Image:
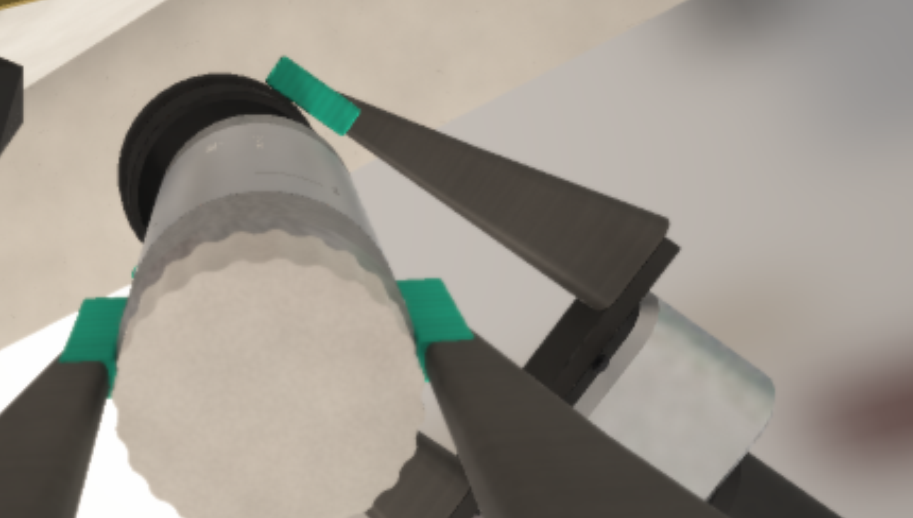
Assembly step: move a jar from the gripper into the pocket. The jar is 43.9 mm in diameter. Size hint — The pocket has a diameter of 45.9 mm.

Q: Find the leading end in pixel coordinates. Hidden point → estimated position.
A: [256, 209]
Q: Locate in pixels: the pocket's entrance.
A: [233, 194]
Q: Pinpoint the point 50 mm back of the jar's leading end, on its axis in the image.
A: [261, 291]
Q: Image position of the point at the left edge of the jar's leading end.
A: [167, 208]
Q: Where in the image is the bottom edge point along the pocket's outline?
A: [233, 284]
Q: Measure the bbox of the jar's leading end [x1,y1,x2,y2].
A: [167, 121, 346, 292]
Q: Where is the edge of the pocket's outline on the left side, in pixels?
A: [137, 198]
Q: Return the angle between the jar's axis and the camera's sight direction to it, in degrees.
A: 16.6°
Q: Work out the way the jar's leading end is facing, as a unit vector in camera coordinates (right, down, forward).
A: [0.01, -0.29, 0.96]
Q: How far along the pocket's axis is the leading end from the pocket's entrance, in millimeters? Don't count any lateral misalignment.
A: 18.5 mm
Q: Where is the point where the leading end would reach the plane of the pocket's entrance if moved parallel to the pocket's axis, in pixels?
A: [241, 190]
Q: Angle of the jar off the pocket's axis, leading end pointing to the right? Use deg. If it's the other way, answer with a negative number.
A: 10.1
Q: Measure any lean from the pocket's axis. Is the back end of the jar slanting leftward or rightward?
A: It slants leftward.
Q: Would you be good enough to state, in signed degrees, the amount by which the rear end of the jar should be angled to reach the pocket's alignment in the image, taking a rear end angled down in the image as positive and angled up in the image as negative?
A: -1.8°
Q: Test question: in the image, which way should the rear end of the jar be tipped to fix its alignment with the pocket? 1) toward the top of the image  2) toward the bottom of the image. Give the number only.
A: 1
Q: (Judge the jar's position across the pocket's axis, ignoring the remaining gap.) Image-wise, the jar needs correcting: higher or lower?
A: Lower
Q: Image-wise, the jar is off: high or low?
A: High
